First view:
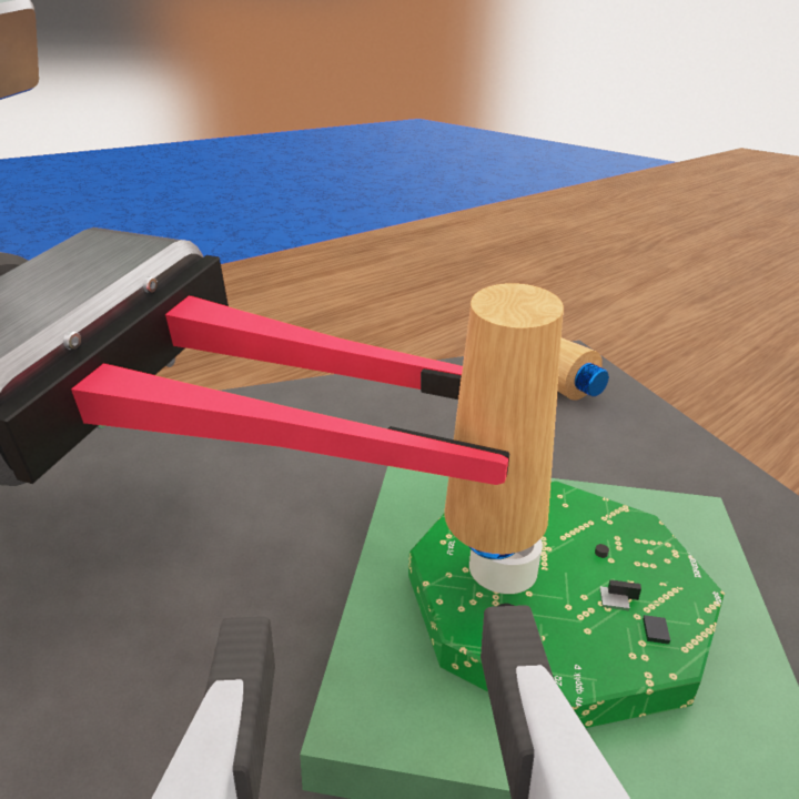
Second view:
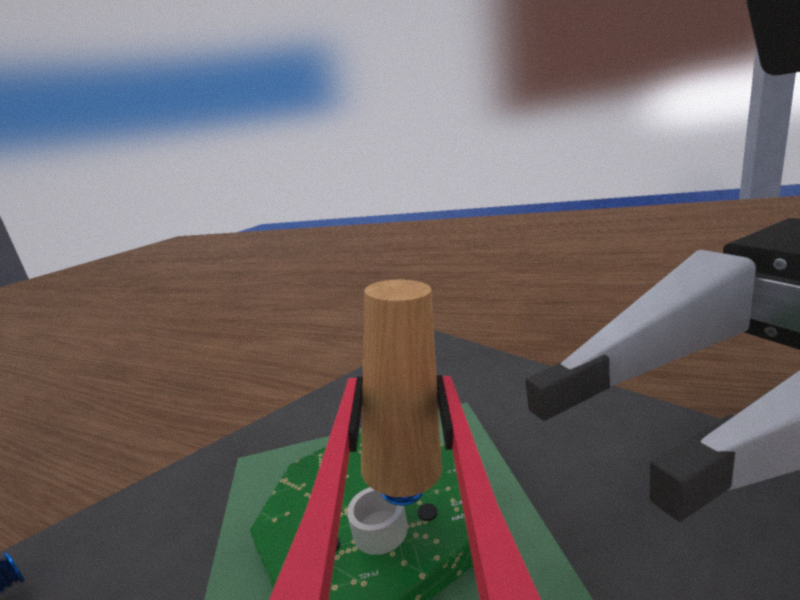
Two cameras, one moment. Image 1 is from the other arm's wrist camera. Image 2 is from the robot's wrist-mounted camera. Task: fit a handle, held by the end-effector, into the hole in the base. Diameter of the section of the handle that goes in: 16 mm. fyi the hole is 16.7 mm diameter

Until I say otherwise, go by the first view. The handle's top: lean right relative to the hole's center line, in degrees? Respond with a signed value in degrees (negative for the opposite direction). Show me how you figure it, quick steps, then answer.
Lower end at (493, 540)
50 mm back along its center line: (507, 400)
If it were straight, that would be at (512, 387)
The difference has a component of 3.3 px left
At about 4.09 px/mm, that's 3.3 / 4.09 = 0.8 mm
Its top leans asin(0.8 / 50) = 1° that way, so its lower end points right
So: -1
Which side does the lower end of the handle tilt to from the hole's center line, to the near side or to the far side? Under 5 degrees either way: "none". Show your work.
If it were straight, the handle would be seen about 50° from end-on
It's seen about 42° from end-on
Its top leans 50 - 42 = 8° to the near side, so its lower end points to the far side
So: Far side
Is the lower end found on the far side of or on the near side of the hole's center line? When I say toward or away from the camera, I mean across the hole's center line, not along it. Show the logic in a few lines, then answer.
The first view: lower end at (493, 540), hole at (507, 540)
The second view: lower end at (401, 490), hole at (375, 506)
Let g be the gap along the axis, d the offset away from the first view's camera, and s the offset to the right in the first view
s ≈ -4.0 mm
In the first view it looks -0.5 mm out along the axis: 0.76 g + 0.65 d + 0.01 s = -0.5
In the second view it looks 10.5 mm across the axis (right is positive): -1.0 d + 0.08 s = 10.5
Solving: g = 8.6 mm, d = -10.8 mm
So: Near side
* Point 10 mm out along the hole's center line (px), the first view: (510, 514)
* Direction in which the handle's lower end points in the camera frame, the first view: [0.01, 0.80, 0.60]
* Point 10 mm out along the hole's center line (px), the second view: (370, 485)
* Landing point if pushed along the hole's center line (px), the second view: (405, 508)
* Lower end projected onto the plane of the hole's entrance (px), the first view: (490, 562)
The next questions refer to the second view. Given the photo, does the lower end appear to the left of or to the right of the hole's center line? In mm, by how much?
10.7 mm right
